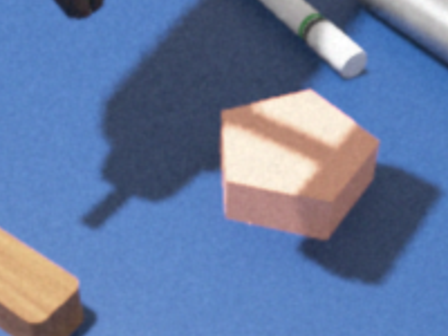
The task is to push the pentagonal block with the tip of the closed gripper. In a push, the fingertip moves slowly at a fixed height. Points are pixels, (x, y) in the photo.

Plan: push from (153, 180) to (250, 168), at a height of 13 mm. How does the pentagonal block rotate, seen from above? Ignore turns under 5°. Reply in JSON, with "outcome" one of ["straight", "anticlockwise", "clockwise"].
{"outcome": "straight"}
